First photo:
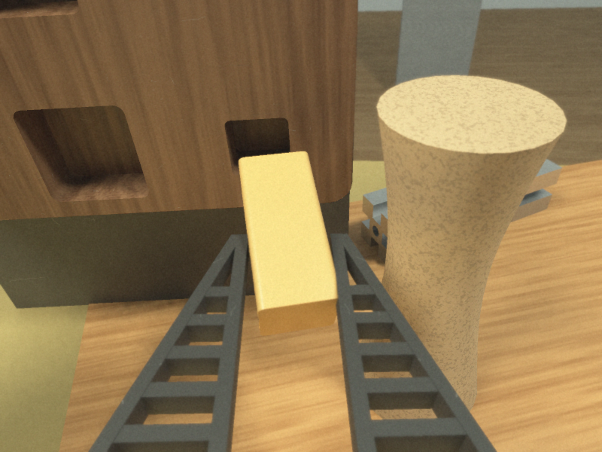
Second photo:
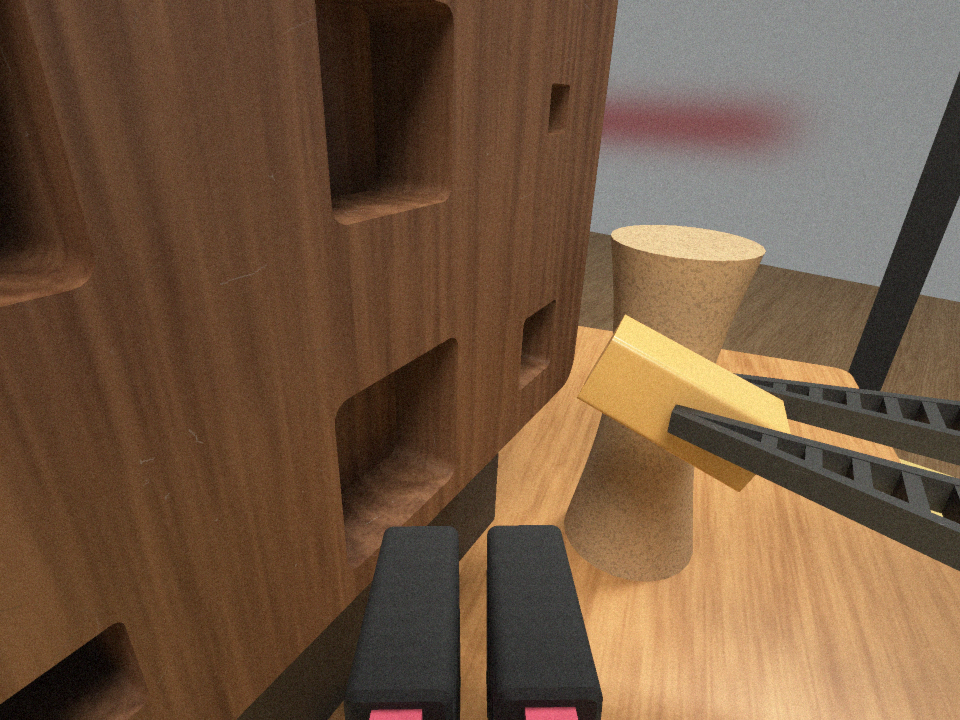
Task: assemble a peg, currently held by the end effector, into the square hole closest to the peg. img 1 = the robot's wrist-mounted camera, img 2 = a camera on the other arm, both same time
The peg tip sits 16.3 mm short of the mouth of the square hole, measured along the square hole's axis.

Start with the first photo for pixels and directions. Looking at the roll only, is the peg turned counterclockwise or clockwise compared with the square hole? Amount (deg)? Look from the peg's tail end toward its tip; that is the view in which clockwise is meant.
3 degrees clockwise
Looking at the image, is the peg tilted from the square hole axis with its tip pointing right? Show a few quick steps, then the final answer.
Tip at (273, 176)
30 mm back along its center line: (289, 263)
If it were straight, that would be at (271, 240)
The difference has a component of 20.5 px right
At about 3.81 px/mm, that's 20.5 / 3.81 = 5.4 mm
Its tail end leans asin(5.4 / 30) = 10° that way, so its tip points left
=> no
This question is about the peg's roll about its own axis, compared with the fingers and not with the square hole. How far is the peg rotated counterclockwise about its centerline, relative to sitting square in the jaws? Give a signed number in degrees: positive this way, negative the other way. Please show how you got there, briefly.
Across its tip, its midline runs from (240, 179) to (306, 172)
Square in the fingers, that would run from (240, 180) to (306, 171)
So it's rolled about 2° clockwise
=> -2
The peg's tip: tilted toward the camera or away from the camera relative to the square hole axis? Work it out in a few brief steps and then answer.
If it were straight, the peg would be seen about 33° from end-on
It's seen about 53° from end-on
Its tail end leans 53 - 33 = 20° away from the camera, so its tip points toward the camera
=> toward
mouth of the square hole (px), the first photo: (259, 147)
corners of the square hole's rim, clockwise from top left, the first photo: (223, 121), (287, 117), (291, 172), (232, 175)
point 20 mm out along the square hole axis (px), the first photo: (256, 180)
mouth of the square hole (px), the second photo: (538, 344)
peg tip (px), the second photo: (601, 355)
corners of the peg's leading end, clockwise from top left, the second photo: (625, 312), (613, 337), (575, 400), (591, 370)
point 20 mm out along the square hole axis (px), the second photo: (609, 362)
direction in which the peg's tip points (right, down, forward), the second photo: [-0.85, -0.50, 0.16]
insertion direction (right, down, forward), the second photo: [-0.86, -0.25, 0.45]
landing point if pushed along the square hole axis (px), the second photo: (545, 341)
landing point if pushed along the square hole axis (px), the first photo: (274, 149)
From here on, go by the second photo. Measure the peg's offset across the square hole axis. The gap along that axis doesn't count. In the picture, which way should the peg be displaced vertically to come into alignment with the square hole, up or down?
Down
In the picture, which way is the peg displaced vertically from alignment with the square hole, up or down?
Up
